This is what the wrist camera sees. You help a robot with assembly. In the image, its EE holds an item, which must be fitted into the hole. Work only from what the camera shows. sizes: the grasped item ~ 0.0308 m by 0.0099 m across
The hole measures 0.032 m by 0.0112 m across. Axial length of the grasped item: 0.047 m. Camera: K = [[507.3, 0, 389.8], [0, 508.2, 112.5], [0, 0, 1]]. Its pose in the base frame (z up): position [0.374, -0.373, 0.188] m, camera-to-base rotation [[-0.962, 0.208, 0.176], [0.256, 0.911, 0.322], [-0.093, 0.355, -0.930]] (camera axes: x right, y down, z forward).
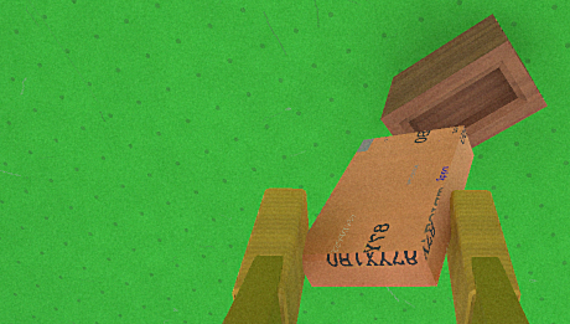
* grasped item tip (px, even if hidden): (418, 145)
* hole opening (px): (462, 112)
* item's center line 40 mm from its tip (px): (372, 247)
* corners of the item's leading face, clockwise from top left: (369, 140), (462, 127), (470, 150), (378, 161)
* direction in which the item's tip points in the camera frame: [0.30, -0.52, 0.80]
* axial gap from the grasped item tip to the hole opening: 11.3 mm
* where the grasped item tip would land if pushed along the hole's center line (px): (419, 130)
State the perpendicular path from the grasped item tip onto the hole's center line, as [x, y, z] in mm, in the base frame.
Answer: [-13.8, -2.7, 0.0]
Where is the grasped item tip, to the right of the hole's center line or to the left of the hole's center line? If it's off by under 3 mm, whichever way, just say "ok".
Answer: left
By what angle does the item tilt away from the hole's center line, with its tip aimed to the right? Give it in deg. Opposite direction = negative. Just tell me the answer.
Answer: +12
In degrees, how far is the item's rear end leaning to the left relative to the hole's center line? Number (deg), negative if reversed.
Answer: +12
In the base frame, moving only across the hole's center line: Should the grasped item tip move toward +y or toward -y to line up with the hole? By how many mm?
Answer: -y, 2.7 mm
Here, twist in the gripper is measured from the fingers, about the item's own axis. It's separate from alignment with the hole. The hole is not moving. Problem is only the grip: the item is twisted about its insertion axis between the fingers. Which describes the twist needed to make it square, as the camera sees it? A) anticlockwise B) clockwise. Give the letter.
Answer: B
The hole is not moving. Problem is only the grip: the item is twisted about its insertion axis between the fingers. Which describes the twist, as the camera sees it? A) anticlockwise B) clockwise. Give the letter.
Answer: A
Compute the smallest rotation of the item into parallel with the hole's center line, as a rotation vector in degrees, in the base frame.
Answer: [8, -15, 0]
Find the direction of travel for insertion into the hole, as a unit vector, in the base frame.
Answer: [0.00, 0.00, -1.00]
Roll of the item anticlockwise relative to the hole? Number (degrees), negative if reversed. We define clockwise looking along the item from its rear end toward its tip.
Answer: -16
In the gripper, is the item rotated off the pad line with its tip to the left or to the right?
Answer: right
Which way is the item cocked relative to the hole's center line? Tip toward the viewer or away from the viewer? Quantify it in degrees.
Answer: toward, 11 deg
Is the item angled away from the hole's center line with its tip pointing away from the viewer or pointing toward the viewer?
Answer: toward
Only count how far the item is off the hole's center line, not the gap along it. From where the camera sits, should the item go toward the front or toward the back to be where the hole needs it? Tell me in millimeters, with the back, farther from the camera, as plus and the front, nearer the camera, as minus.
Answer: -5.8 mm
